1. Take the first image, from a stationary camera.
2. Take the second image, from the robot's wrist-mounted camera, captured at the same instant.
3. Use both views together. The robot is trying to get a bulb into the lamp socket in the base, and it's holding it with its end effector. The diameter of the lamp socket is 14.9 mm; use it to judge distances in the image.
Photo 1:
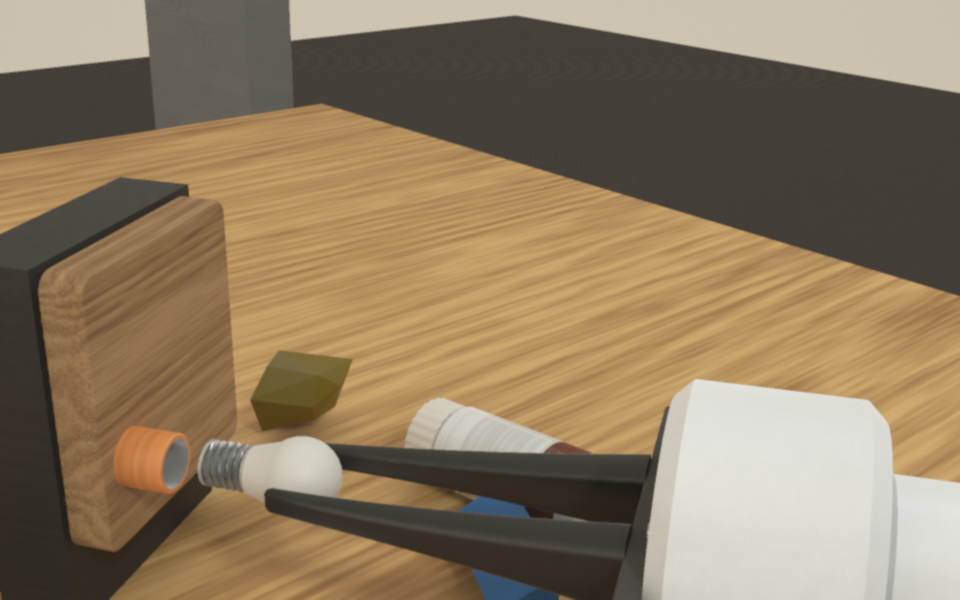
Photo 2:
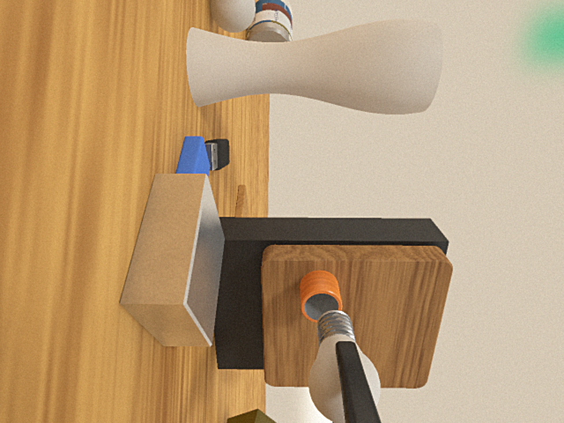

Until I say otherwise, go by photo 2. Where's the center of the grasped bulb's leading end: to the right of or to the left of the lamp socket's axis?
right
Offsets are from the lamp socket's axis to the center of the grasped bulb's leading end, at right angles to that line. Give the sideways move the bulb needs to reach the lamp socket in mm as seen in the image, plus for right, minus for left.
-4.2 mm
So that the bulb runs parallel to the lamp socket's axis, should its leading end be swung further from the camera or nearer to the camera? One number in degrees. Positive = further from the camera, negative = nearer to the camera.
0
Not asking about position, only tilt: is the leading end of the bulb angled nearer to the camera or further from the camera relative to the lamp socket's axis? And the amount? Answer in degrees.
0°
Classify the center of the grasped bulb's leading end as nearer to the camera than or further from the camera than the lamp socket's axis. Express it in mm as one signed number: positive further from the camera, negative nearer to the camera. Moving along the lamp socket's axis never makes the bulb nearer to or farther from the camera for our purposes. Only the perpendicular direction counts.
-1.6
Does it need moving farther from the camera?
Yes.
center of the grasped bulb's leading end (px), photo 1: [208, 462]
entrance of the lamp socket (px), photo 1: [175, 463]
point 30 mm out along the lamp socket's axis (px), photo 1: [269, 479]
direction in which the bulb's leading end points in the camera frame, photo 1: [-0.96, -0.12, 0.24]
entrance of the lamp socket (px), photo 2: [321, 307]
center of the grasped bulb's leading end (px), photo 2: [333, 322]
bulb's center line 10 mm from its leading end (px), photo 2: [336, 341]
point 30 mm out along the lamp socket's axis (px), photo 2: [328, 362]
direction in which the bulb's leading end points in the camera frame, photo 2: [0.01, -0.42, 0.91]
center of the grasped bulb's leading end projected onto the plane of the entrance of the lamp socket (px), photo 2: [330, 303]
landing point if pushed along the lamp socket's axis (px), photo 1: [170, 455]
